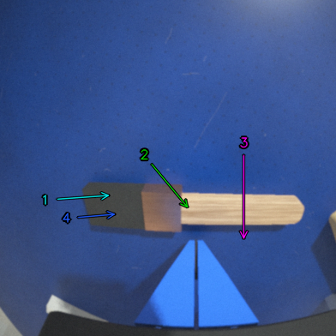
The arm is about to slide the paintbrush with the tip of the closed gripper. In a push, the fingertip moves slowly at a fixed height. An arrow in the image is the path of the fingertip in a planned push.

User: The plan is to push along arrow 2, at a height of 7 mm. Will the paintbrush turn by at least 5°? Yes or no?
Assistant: No
